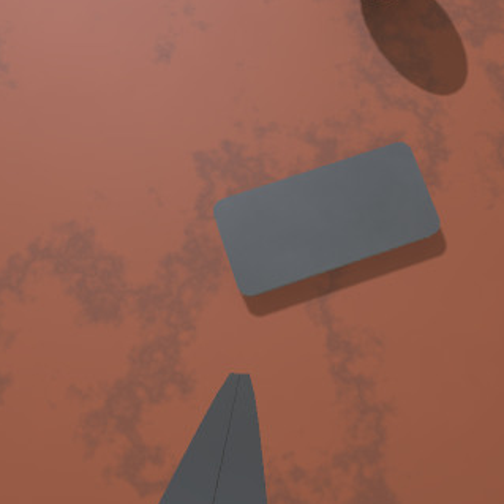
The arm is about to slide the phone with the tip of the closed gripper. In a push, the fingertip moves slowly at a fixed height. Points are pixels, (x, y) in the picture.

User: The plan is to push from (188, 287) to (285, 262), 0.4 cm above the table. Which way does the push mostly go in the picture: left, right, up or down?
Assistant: right

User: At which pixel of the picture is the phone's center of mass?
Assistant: (325, 218)

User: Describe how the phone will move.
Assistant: It slides, and turns counterclockwise by about 5° (seen from above).
